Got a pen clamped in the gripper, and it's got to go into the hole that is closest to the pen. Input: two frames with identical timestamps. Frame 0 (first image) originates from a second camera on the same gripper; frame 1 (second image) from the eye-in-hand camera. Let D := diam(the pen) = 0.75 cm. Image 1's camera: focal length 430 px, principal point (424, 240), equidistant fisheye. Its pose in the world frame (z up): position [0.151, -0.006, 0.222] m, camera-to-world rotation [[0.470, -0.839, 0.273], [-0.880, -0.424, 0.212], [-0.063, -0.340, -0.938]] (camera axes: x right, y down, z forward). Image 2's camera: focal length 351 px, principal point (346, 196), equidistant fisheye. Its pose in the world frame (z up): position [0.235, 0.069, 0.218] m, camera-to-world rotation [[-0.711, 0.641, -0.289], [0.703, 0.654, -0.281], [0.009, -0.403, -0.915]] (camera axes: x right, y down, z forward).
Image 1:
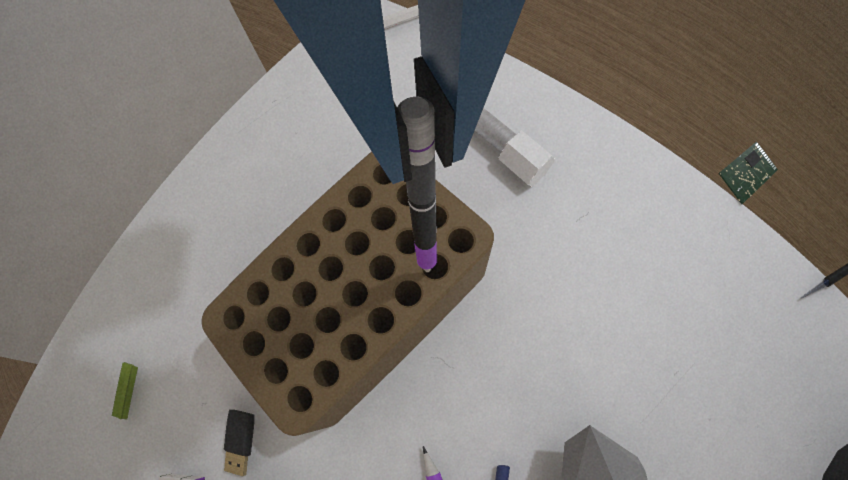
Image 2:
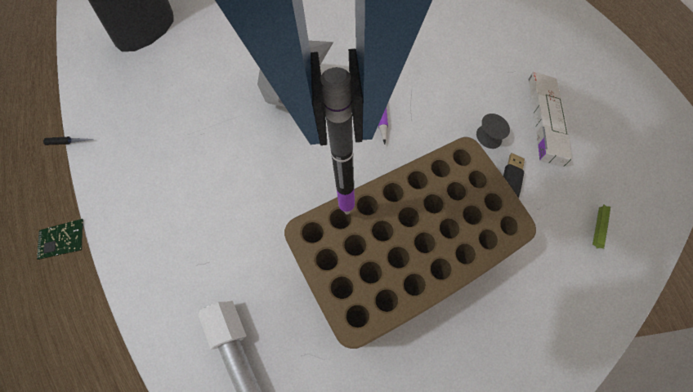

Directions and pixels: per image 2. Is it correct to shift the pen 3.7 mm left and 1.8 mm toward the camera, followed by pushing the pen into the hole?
Not yet. Swing the pen's back end 2° right, pivoting on its bottom. Then make that move, and push it straight in.
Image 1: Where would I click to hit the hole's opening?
(434, 265)
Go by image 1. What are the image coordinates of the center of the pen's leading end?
(427, 272)
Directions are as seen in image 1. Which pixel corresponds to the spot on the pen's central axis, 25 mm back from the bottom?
(426, 251)
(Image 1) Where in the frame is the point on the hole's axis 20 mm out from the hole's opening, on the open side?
(432, 250)
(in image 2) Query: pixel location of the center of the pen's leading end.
(347, 214)
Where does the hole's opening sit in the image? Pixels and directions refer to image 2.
(340, 218)
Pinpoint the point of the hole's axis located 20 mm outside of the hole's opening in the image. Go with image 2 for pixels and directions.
(340, 203)
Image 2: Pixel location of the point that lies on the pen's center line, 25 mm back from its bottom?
(346, 196)
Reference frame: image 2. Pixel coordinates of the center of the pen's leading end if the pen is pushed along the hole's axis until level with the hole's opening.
(347, 214)
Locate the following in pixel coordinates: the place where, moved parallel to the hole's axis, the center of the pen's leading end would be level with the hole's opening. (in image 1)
(427, 272)
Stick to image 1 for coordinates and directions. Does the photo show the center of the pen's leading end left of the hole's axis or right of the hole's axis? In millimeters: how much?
3.4 mm left
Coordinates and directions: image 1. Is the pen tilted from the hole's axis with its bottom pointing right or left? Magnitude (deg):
2° left
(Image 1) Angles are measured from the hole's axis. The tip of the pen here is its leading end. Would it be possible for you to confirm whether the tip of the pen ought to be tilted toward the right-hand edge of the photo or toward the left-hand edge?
It ought to be tilted toward the right-hand edge.
